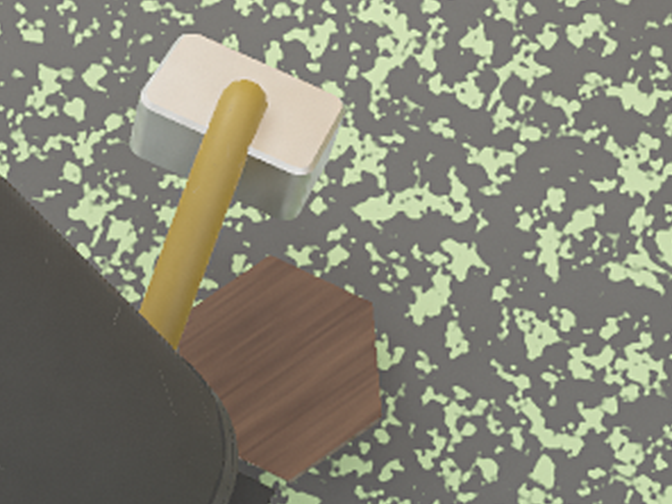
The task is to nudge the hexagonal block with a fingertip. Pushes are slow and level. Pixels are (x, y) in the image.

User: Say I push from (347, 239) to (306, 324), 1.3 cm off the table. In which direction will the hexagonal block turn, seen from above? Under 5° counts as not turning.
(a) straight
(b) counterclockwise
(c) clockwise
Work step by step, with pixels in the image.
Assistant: In the image, it goes mostly down.
The center of mass is at (280, 371).
The push's line passes through the center of mass.
Pushing down, through the center of mass, slides it with almost no turn.
Answer: a
